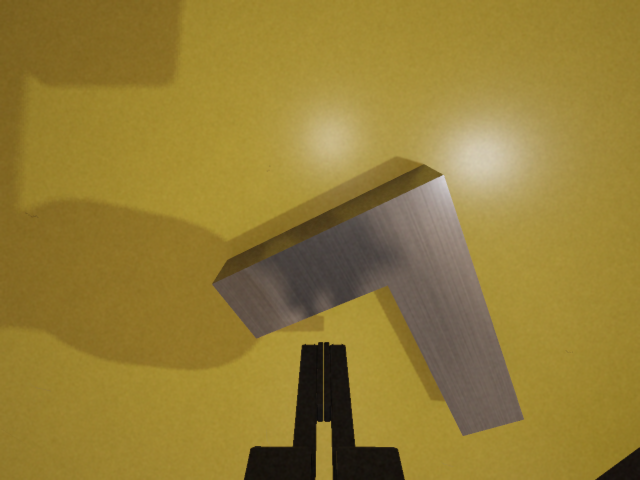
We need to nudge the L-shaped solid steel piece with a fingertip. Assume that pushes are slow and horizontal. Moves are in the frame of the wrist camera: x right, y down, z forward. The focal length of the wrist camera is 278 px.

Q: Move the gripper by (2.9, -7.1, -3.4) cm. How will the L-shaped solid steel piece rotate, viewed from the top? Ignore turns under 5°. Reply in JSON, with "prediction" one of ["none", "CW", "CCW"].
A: {"prediction": "CW"}

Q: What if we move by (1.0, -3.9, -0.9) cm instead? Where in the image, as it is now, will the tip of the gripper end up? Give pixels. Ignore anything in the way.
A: (349, 261)

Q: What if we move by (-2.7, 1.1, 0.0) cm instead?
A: (261, 373)

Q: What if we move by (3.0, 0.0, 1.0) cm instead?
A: (386, 341)
